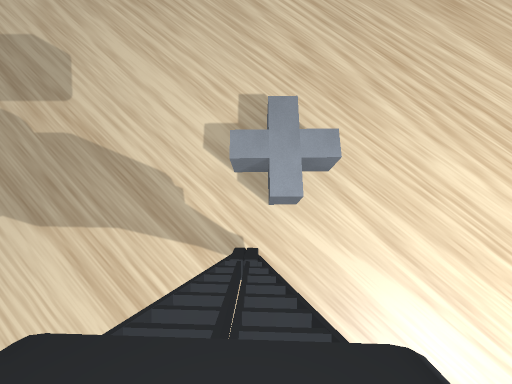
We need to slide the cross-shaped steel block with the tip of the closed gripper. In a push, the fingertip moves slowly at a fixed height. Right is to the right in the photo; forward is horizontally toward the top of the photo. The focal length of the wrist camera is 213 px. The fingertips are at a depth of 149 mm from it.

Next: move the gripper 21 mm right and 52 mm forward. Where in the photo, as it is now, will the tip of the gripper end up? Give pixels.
[275, 184]

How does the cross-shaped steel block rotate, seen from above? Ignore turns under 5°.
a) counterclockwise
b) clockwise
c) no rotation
c

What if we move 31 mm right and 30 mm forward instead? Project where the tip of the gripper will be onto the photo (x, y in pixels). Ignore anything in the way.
[289, 213]

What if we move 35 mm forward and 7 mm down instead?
[247, 208]
